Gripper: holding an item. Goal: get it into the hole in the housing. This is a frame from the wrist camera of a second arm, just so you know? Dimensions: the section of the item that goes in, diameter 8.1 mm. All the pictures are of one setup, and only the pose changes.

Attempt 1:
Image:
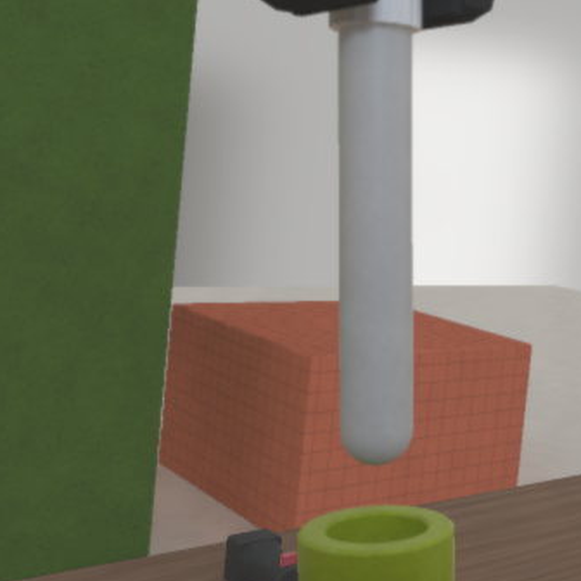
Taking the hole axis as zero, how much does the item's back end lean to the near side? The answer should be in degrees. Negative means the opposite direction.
0.0

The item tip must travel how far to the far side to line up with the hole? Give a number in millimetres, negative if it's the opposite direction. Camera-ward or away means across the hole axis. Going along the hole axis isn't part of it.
0.0

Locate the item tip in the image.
[376, 464]

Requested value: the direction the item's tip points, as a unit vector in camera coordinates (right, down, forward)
[0.00, 1.00, 0.02]

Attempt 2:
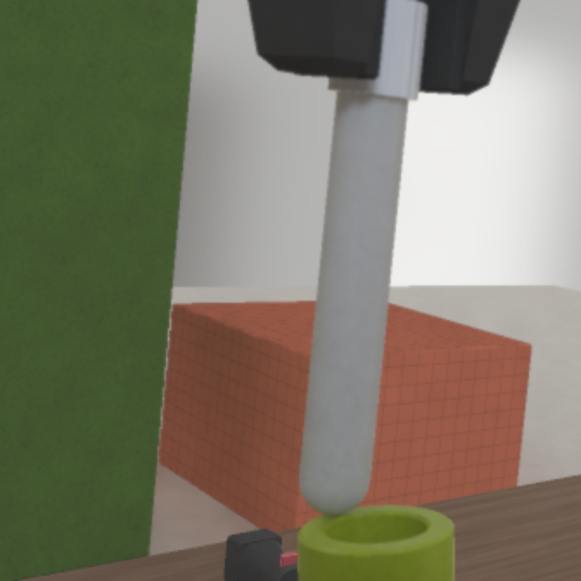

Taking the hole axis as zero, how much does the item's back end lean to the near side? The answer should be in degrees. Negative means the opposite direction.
3.7

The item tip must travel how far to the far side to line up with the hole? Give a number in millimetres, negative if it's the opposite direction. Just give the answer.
-5.6

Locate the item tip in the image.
[331, 512]

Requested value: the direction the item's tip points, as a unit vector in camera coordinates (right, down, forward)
[-0.11, 0.99, 0.06]

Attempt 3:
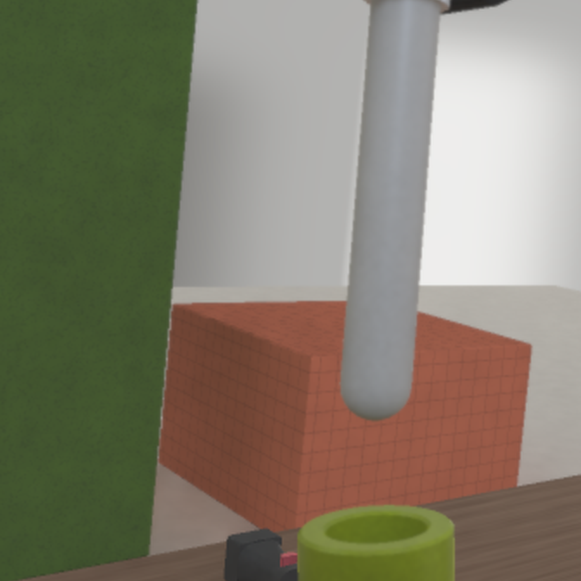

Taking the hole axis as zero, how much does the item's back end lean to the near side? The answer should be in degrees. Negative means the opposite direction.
-3.3

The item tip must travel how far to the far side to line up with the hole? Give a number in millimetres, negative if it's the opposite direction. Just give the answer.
-3.2

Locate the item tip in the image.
[373, 419]

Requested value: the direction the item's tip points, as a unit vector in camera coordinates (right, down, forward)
[-0.07, 1.00, -0.05]

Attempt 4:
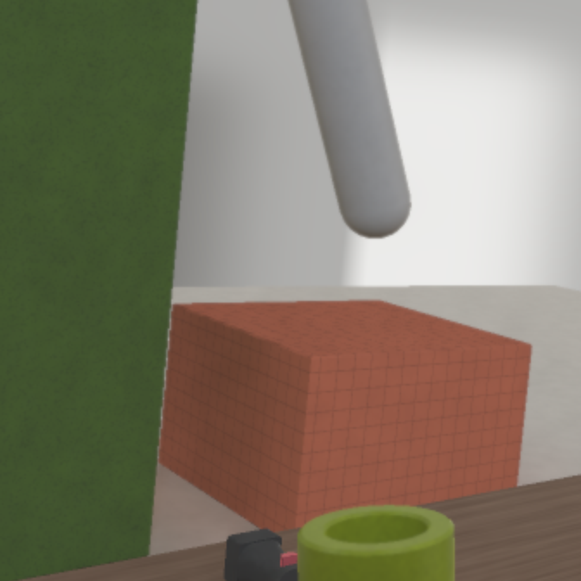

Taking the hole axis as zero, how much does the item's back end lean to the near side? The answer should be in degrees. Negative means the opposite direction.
15.0

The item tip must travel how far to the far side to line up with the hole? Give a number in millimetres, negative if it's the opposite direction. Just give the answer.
-3.4

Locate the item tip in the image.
[383, 236]

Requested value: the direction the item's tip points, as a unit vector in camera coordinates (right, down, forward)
[0.17, 0.94, 0.30]

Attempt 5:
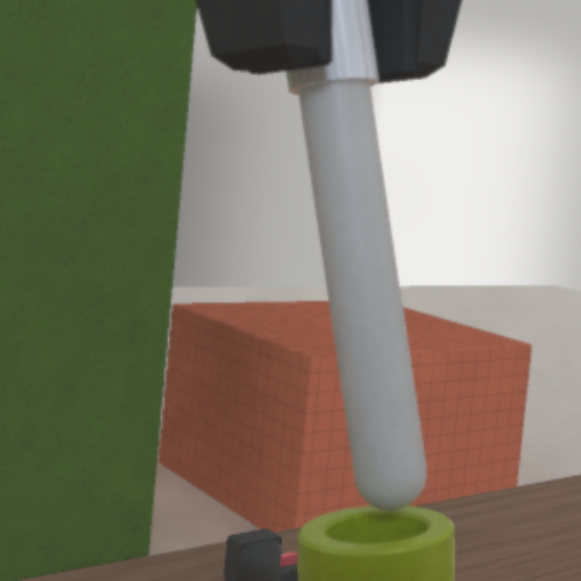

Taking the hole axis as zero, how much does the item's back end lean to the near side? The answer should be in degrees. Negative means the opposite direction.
-3.1

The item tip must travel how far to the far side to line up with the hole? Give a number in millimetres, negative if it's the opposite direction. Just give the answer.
-1.4

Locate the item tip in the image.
[395, 508]

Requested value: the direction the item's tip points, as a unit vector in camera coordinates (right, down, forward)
[0.15, 0.99, -0.01]
